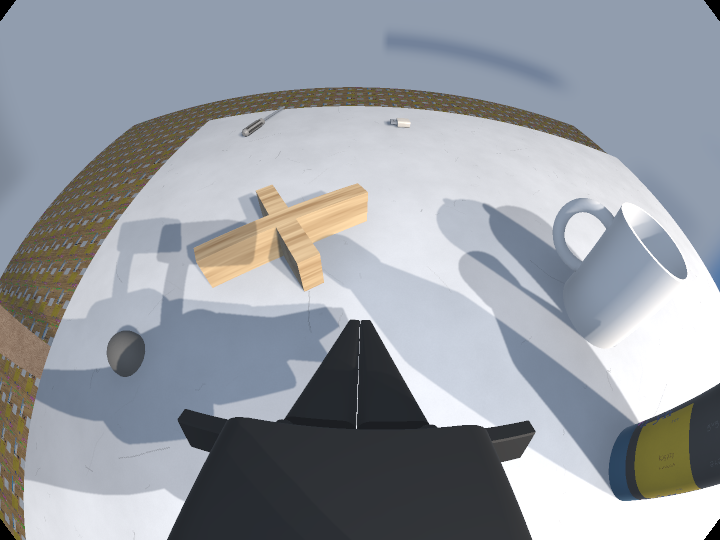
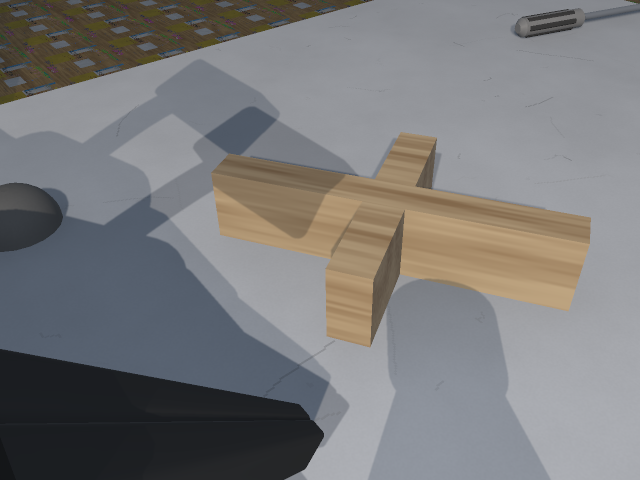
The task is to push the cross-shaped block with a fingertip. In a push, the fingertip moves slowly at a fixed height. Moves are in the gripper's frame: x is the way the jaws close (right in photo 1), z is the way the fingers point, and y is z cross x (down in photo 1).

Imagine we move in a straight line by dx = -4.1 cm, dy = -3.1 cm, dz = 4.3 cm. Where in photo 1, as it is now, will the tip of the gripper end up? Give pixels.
(297, 248)

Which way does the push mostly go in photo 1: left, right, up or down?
up

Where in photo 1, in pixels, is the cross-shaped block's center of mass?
(285, 231)

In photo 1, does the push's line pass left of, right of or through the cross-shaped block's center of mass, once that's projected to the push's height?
Through it

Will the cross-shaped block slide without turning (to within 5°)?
Yes.
